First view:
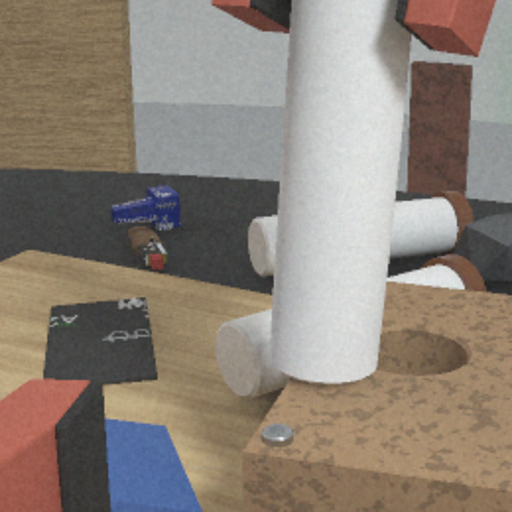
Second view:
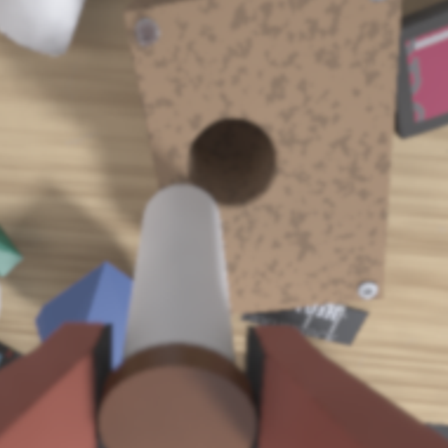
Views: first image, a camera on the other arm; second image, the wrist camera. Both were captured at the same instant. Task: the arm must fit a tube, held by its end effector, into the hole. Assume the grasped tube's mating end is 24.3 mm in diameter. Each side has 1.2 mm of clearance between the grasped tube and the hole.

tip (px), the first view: (322, 363)
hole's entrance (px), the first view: (411, 349)
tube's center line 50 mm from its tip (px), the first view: (341, 143)
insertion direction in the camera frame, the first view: [0.00, 0.87, 0.49]
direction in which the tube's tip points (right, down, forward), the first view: [-0.07, 0.88, 0.48]
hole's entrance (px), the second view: (231, 164)
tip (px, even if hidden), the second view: (181, 220)
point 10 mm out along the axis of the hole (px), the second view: (231, 177)
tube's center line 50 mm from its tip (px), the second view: (179, 302)
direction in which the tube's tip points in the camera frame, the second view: [0.03, -0.59, 0.80]
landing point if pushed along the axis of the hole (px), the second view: (181, 219)
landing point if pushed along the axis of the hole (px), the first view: (322, 367)
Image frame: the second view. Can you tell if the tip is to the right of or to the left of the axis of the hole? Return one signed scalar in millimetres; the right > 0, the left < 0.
-14.0
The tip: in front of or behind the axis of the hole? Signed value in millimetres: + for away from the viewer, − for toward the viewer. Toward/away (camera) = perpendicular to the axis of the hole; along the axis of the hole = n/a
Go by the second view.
+18.8
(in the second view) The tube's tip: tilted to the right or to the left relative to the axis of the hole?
left
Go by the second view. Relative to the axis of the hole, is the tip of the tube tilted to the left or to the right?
left
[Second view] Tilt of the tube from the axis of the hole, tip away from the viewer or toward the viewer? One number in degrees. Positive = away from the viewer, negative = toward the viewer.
+2.8
